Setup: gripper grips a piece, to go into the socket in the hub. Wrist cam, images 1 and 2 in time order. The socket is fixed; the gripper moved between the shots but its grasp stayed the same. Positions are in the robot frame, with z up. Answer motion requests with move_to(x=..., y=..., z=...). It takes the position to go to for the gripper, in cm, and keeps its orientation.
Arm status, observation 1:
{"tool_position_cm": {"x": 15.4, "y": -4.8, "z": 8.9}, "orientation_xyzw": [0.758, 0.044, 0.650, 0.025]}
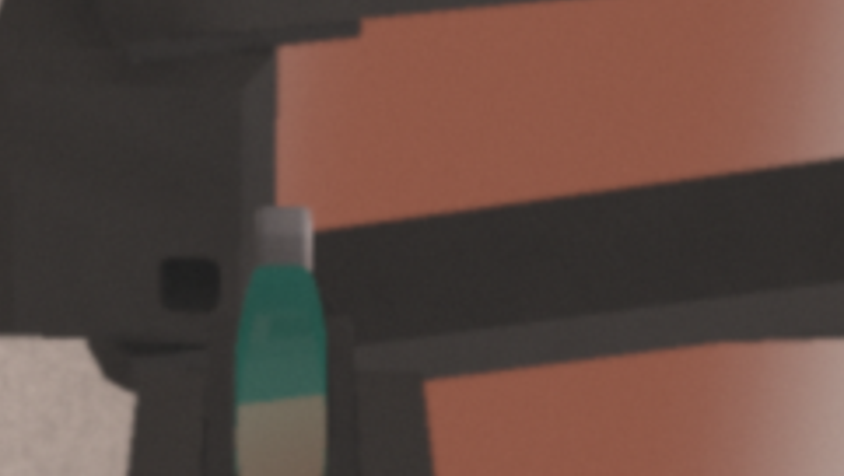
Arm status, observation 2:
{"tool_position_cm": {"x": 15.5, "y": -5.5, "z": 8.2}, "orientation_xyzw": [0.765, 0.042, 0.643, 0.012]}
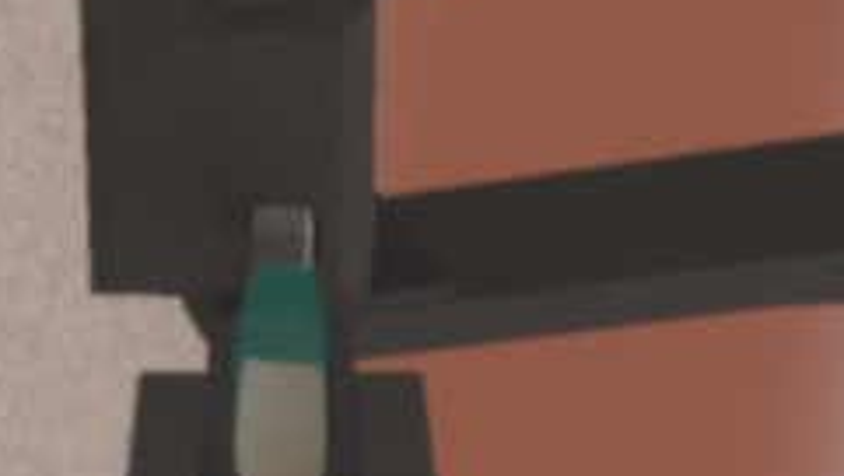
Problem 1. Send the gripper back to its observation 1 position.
move_to(x=15.4, y=-4.8, z=8.9)
